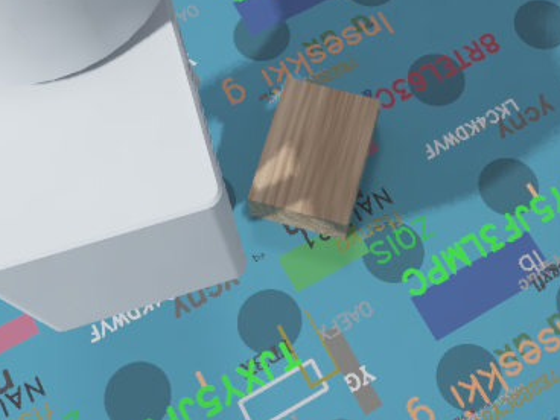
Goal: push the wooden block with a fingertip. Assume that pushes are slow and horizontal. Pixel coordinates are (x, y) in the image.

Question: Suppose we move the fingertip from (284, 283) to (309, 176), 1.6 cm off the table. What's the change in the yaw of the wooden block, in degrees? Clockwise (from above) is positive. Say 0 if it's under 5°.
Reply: 0
